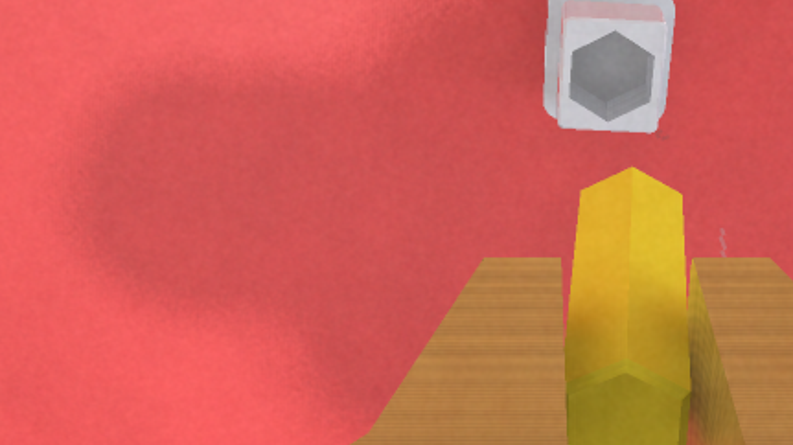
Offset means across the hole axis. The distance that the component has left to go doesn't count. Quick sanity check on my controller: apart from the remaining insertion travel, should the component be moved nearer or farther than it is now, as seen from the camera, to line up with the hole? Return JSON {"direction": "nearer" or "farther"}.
{"direction": "nearer"}
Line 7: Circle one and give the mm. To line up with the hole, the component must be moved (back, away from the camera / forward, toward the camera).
Forward, toward the camera, 3 mm
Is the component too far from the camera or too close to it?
Too far from the camera, by 3 mm.
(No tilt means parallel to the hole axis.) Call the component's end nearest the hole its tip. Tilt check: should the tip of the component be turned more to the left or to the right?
left
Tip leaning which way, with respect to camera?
Toward the camera.
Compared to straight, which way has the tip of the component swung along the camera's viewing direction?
Toward the camera
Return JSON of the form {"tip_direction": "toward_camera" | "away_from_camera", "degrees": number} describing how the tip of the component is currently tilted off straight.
{"tip_direction": "toward_camera", "degrees": 5.3}
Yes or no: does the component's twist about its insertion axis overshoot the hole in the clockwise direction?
No
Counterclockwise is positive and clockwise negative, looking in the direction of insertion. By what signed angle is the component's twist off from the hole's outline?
+3.0°
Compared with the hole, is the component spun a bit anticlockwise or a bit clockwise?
anticlockwise
